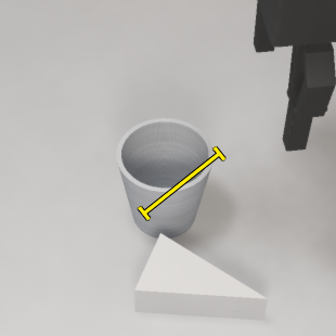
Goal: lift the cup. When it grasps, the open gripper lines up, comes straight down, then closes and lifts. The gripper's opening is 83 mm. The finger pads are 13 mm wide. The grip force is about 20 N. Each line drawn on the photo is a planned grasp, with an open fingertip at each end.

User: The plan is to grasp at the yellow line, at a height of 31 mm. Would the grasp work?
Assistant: No.
